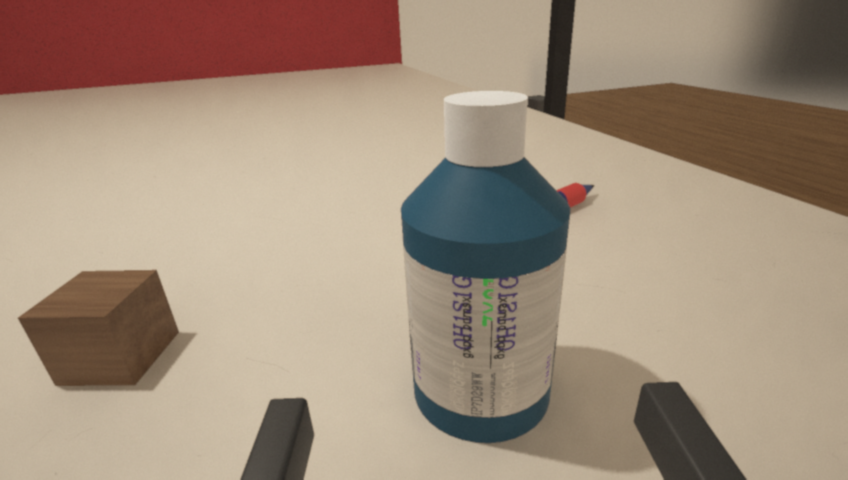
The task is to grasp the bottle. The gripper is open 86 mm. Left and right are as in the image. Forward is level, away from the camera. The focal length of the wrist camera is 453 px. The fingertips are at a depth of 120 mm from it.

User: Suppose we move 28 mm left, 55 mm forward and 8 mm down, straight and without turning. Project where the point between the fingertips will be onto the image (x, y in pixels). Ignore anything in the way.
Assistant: (386, 313)

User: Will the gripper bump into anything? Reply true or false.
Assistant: true

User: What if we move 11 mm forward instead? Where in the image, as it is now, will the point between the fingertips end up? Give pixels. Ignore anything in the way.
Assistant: (469, 379)

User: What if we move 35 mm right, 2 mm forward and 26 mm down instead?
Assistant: (591, 463)

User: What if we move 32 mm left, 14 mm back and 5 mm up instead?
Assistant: (343, 445)

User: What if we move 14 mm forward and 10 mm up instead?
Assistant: (468, 347)

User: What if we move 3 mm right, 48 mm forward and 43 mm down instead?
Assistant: (469, 393)

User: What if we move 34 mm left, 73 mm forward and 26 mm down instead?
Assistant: (379, 324)

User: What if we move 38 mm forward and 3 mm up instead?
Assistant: (462, 315)
